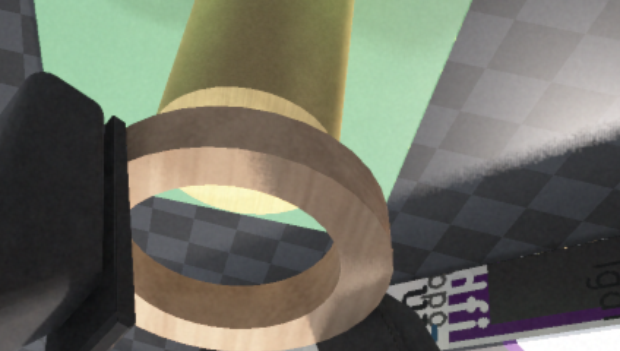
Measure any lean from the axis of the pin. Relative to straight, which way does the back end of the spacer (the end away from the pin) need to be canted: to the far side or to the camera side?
Far side
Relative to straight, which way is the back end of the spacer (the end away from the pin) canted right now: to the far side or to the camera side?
Camera side
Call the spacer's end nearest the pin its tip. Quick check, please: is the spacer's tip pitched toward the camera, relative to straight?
No
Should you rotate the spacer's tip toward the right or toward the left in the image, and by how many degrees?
Toward the right, 5°
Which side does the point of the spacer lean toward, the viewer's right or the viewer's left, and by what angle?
The viewer's left, 5°
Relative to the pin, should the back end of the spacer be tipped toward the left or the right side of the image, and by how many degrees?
Toward the left side, 5 degrees
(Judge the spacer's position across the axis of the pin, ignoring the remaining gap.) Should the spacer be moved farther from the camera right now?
Yes
